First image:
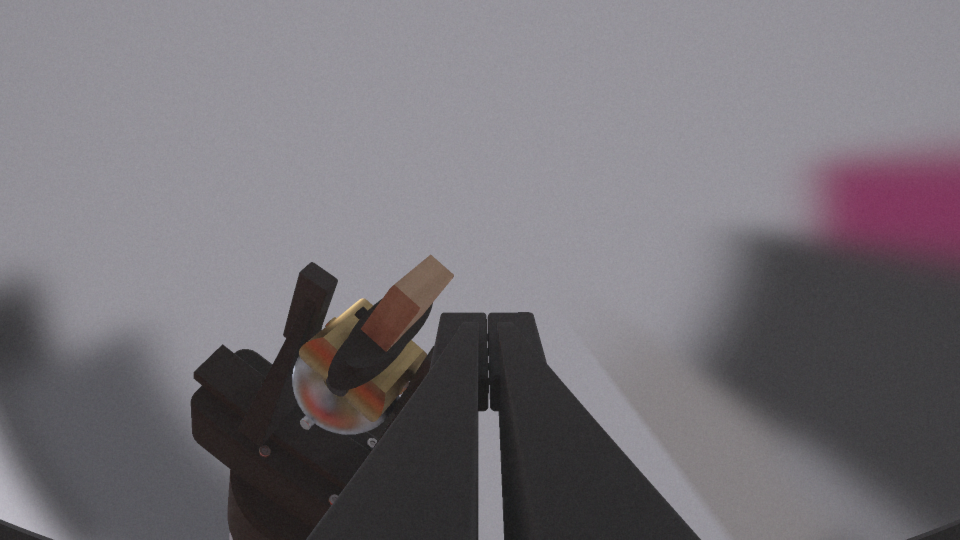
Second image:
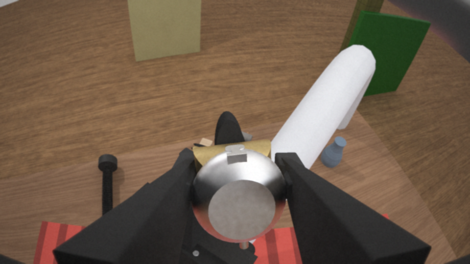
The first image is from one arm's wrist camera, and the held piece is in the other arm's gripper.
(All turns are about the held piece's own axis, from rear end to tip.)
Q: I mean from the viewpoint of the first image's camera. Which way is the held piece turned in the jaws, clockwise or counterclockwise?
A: clockwise

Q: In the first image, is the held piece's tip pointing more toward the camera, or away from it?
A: toward
